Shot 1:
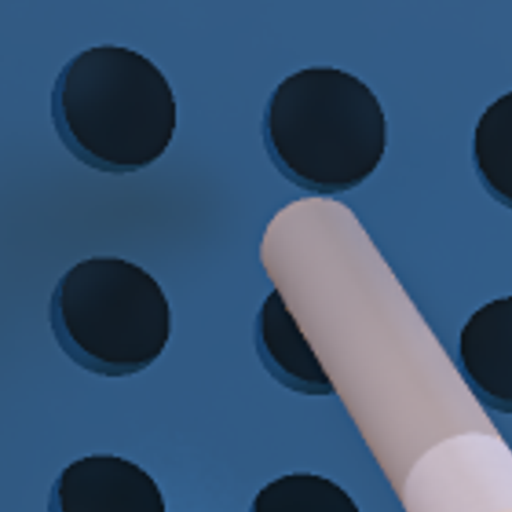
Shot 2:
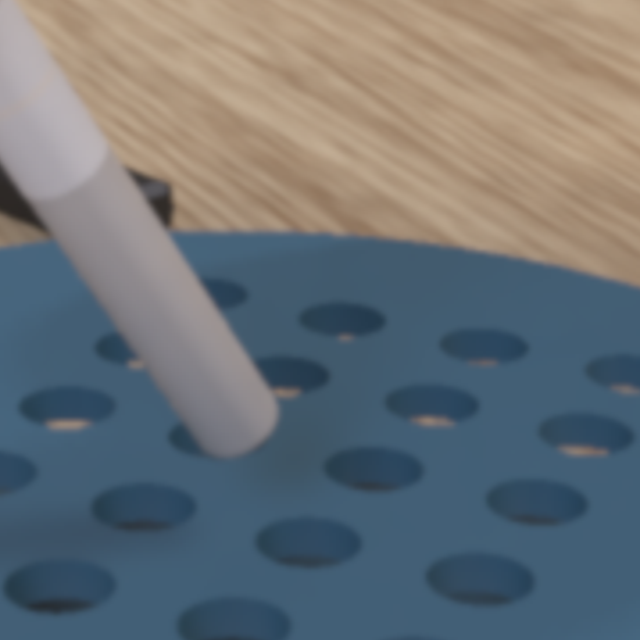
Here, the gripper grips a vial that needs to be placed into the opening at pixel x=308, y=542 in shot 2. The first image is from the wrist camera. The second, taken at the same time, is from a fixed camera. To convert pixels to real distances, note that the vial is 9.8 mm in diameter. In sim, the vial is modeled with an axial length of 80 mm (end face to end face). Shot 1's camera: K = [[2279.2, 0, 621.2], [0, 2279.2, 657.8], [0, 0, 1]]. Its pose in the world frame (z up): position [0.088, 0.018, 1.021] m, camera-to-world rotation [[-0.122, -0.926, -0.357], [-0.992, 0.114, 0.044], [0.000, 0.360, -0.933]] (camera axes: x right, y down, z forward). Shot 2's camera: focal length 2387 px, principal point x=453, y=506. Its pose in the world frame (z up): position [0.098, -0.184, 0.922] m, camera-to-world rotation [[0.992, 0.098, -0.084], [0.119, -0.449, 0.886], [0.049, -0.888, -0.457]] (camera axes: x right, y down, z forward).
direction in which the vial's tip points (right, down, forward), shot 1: [-0.40, -0.62, 0.67]
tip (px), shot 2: x=240, y=427
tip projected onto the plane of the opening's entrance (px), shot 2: x=239, y=529

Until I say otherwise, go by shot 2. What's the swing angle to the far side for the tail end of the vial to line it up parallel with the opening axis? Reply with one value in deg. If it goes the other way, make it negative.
18
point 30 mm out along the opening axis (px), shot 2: x=314, y=295
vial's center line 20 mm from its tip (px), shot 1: x=379, y=353
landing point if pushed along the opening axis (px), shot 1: x=325, y=215

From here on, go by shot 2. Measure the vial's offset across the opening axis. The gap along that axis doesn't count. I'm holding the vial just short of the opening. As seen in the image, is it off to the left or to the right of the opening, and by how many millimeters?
To the left, 7.8 mm

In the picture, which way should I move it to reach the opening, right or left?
right
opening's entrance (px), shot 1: x=324, y=130
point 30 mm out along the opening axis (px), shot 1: x=281, y=181
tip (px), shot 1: x=308, y=240

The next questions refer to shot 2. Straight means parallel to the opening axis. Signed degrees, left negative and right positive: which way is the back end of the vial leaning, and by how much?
-26°

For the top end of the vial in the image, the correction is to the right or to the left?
right

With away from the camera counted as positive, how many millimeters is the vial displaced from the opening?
2.7 mm
